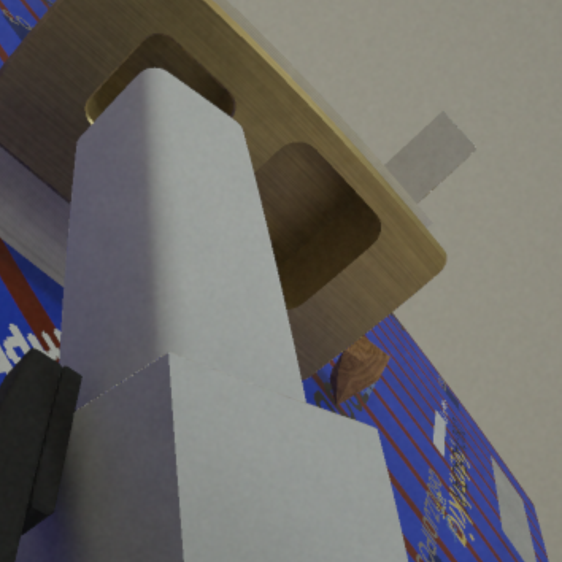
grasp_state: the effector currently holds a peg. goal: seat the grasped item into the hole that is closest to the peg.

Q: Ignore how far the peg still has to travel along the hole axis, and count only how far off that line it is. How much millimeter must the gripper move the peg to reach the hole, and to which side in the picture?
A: 1 mm to the left
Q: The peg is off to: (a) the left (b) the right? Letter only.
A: b
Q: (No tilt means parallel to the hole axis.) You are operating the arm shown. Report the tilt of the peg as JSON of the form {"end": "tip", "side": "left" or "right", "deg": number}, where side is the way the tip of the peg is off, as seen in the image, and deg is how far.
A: {"end": "tip", "side": "left", "deg": 4}
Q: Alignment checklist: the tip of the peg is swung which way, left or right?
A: left
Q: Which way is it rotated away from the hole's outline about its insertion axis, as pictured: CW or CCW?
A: CCW
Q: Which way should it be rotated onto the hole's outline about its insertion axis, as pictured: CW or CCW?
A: CW
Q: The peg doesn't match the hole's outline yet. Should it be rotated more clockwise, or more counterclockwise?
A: It should be rotated more clockwise.
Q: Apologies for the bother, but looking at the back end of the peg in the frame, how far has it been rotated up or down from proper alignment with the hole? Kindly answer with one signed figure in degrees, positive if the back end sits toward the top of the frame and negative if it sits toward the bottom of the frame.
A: -21°
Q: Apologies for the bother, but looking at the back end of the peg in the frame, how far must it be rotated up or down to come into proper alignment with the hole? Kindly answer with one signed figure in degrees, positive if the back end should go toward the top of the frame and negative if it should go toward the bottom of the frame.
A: +21°
